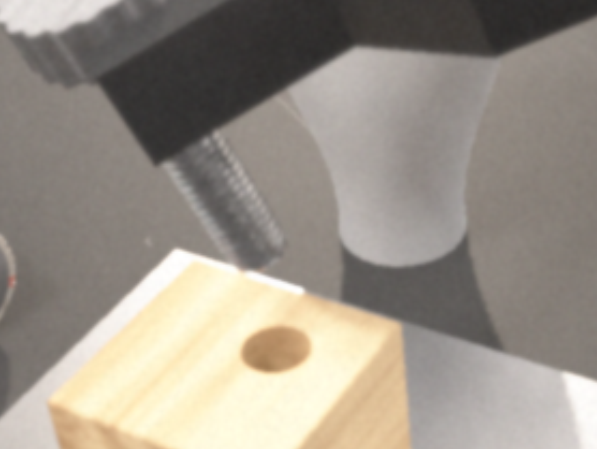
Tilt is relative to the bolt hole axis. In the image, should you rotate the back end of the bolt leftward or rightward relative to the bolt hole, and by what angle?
Rightward, 18°

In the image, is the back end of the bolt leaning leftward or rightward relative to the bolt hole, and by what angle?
Leftward, 18°

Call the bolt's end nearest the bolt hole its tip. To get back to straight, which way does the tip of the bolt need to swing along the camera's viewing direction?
Toward the camera

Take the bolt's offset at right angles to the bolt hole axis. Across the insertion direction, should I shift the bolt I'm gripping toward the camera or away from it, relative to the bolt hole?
I should shift it toward the camera.

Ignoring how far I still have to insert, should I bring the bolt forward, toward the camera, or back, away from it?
I should bring it forward.

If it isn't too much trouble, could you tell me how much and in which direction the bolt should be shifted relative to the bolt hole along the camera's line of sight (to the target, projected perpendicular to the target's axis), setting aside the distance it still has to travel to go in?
2 mm toward the camera
